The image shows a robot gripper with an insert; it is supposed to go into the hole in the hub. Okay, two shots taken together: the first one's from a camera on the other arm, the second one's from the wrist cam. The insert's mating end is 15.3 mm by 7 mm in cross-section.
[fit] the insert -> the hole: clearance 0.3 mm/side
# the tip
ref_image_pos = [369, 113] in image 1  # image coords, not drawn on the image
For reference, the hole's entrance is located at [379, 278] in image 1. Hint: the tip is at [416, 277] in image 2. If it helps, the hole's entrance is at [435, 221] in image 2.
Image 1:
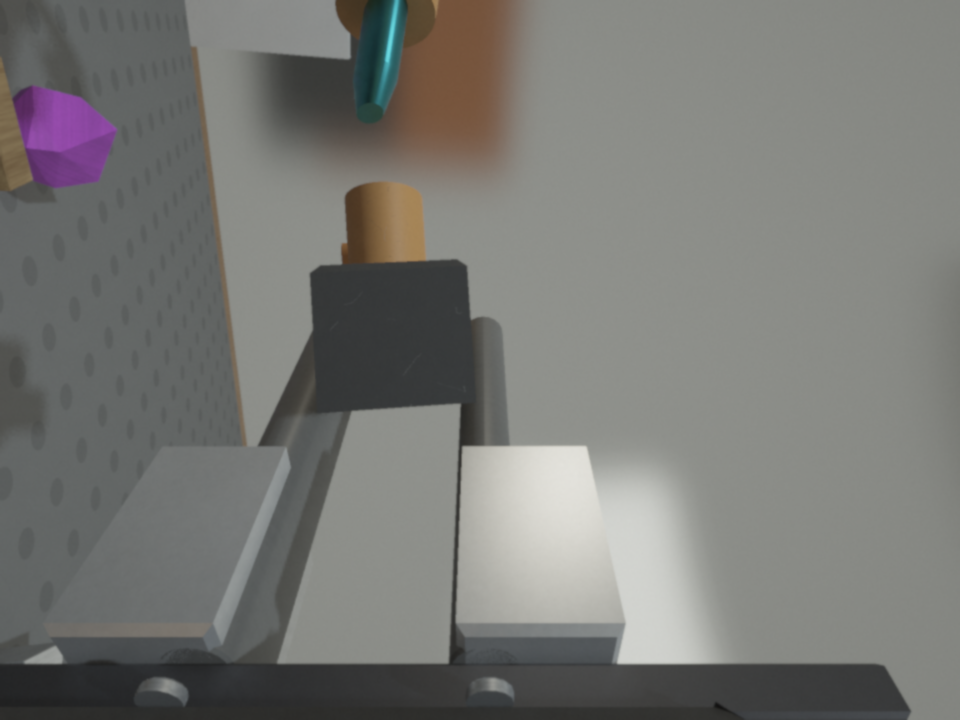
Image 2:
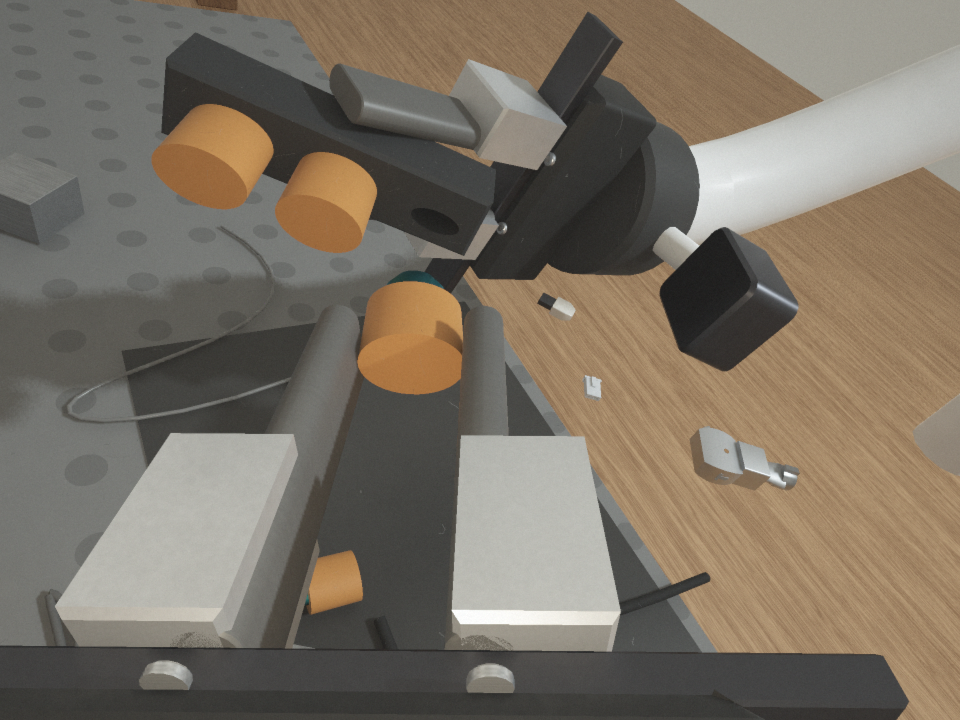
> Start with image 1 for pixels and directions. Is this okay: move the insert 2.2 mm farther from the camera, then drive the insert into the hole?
Not yet. That move goes the wrong way. Swing the insert's back end 12° left and 3° farther from the camera, pivoting on its tip. Turn it 17° clockwise, as seen from its back end. Shift the insert 2.2 mm closer to the camera. Then slide it straight in.
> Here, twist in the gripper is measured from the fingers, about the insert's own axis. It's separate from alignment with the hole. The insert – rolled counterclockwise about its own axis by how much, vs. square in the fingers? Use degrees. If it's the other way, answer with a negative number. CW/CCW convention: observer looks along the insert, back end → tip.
-8
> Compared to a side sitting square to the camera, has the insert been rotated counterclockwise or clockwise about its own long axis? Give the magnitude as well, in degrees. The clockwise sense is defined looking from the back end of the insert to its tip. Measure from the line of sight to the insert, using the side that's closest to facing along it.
counterclockwise, 8°
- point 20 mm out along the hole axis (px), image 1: [372, 158]
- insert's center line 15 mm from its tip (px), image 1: [383, 27]
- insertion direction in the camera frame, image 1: [0.07, 1.00, -0.04]
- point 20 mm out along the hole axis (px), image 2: [427, 261]
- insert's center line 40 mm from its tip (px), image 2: [411, 364]
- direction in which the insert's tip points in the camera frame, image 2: [-0.06, -0.59, 0.80]
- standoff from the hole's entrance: 28.7 mm
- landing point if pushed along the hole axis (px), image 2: [428, 219]
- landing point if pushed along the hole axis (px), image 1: [379, 280]
